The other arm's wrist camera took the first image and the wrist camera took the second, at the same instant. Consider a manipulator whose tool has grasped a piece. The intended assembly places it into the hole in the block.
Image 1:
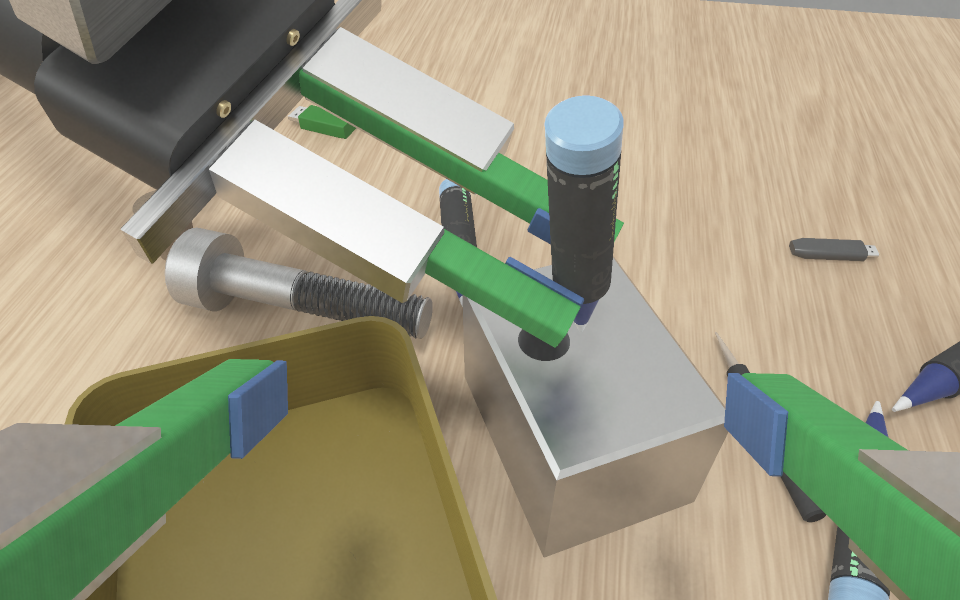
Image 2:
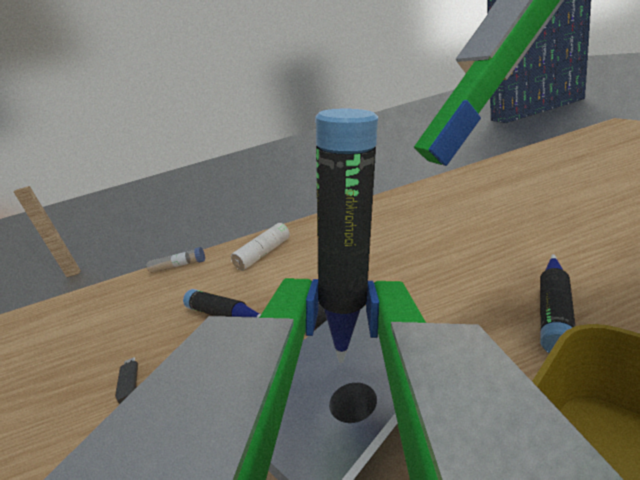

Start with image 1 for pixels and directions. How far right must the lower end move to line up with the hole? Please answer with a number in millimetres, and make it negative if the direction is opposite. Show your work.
Lower end at (580, 329), hole at (544, 340)
Gap along the axis ≈ 9.6 mm
Pushed straight in, it lands at (577, 347)
Its miss has a component of 34.5 px right
Scale that way ≈ 2.82 px/mm
Offset = 34.5 / 2.82 = 12.2 mm
Answer: -12.2
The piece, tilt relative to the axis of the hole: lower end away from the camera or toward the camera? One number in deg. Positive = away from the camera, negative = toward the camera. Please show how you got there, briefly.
If it were straight, the piece would be seen about 42° from end-on
It's seen about 30° from end-on
Its top leans 42 - 30 = 12° toward the camera, so its lower end points away from the camera
Answer: 12
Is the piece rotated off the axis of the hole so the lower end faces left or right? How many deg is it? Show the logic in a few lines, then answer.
Lower end at (580, 329)
50 mm back along its center line: (582, 242)
If it were straight, that would be at (599, 217)
The difference has a component of 14.3 px left
At about 3.51 px/mm, that's 14.3 / 3.51 = 4.1 mm
Its top leans asin(4.1 / 50) = 5° that way, so its lower end points right
Answer: 5° right
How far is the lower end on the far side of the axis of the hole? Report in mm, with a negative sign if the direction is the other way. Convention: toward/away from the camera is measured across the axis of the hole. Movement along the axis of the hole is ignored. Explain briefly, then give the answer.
Image 1: lower end at (580, 329), hole at (544, 340)
Image 2: lower end at (341, 361), hole at (352, 401)
Let g be the gap along the axis, d the offset away from image 1's camera, and s the offset to the right in image 1
s ≈ 12.3 mm
In image 1 it looks 5.1 mm out along the axis: 0.65 g + 0.76 d - 0.03 s = 5.1
In image 2 it looks -0.2 mm across the axis (right is positive): -0.99 d - 0.1 s = -0.2
Solving: g = 9.6 mm, d = -1.0 mm
Answer: -1.0
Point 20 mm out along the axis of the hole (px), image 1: (548, 302)
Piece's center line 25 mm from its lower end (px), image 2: (342, 311)
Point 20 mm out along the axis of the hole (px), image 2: (342, 363)
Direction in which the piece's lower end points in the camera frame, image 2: [0.00, 0.88, 0.47]
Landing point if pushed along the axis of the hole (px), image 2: (345, 378)
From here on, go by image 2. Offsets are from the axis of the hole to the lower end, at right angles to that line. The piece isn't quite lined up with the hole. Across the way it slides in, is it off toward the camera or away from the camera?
away
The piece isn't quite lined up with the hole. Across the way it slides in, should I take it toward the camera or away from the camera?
toward
